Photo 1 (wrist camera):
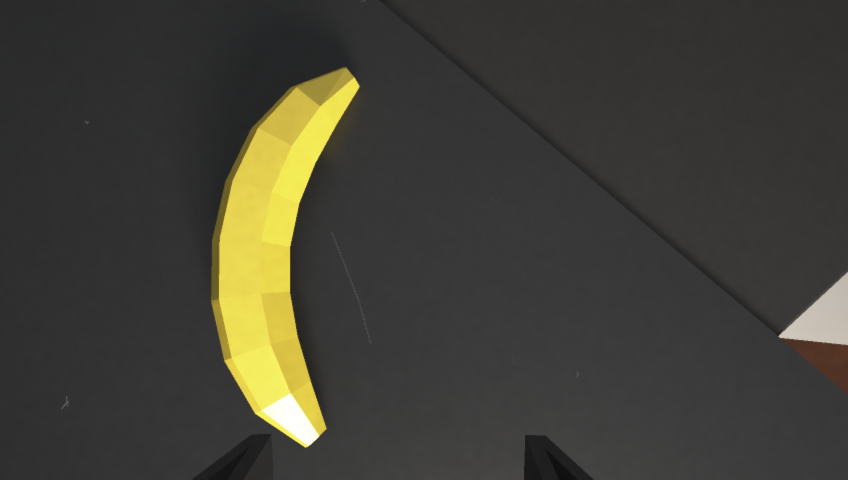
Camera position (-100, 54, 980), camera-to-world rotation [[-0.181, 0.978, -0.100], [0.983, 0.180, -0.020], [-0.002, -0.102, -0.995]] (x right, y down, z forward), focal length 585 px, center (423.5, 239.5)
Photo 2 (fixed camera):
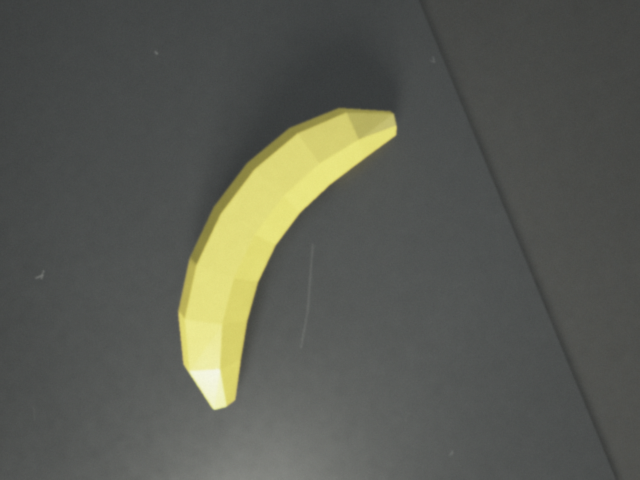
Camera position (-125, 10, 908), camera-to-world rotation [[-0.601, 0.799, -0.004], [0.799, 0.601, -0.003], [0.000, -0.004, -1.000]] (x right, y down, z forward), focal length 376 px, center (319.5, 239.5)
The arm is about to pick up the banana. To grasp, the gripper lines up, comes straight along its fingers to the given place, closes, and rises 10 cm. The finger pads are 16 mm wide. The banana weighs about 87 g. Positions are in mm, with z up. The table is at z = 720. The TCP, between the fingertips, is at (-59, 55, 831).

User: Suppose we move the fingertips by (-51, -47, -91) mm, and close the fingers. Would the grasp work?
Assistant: No.
